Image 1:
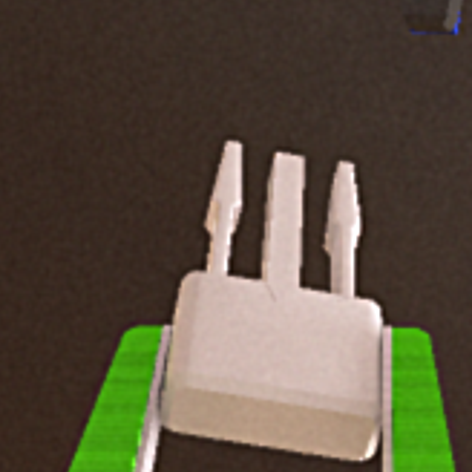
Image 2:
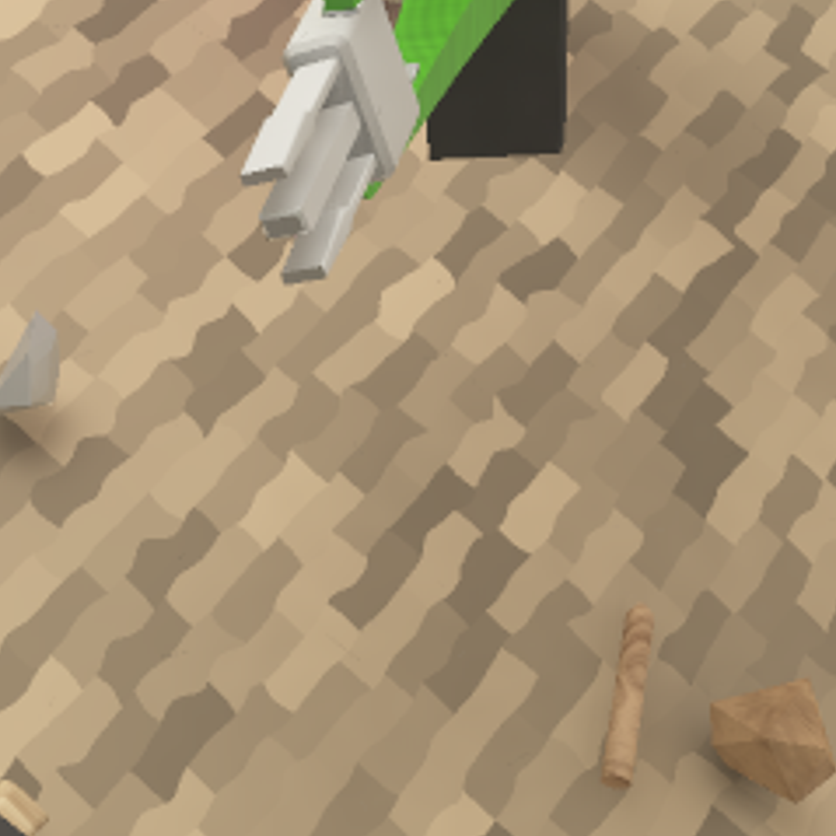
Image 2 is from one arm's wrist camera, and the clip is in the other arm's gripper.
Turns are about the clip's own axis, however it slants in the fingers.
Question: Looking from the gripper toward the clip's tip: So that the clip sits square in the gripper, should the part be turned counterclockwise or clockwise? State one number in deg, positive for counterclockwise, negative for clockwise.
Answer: 13
